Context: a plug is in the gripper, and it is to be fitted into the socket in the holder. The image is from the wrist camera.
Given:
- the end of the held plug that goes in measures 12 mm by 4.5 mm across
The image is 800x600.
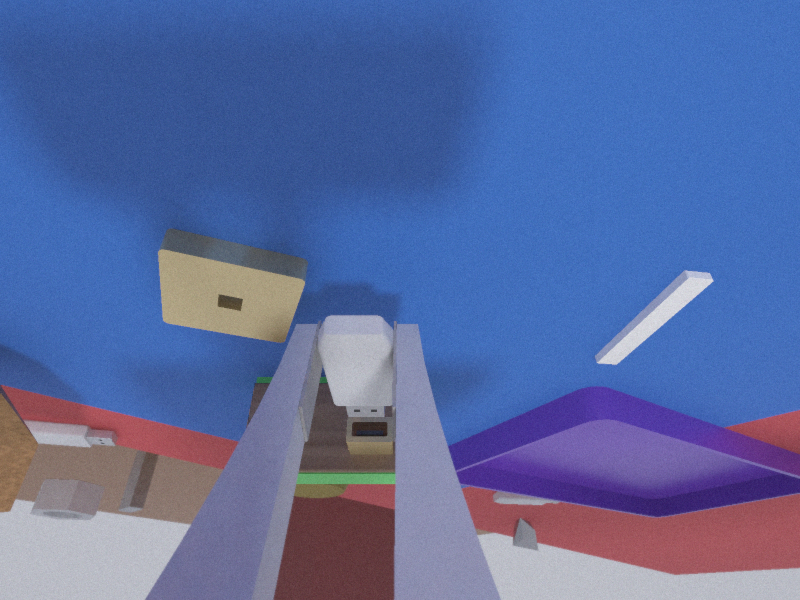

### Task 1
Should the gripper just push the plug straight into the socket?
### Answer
Yes. It's lined up and straight, so push it straight in.
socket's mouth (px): (369, 429)
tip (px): (366, 410)
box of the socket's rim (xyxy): [351, 422, 387, 436]
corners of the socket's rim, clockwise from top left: (352, 422), (387, 422), (387, 436), (351, 436)
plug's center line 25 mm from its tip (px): (361, 377)
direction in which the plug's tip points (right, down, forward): [0.00, 0.57, 0.82]
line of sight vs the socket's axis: 20 degrees
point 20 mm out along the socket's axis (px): (366, 407)
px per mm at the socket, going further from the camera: 2.7
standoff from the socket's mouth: 17.6 mm
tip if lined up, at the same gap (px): (366, 410)
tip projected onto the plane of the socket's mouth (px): (369, 429)
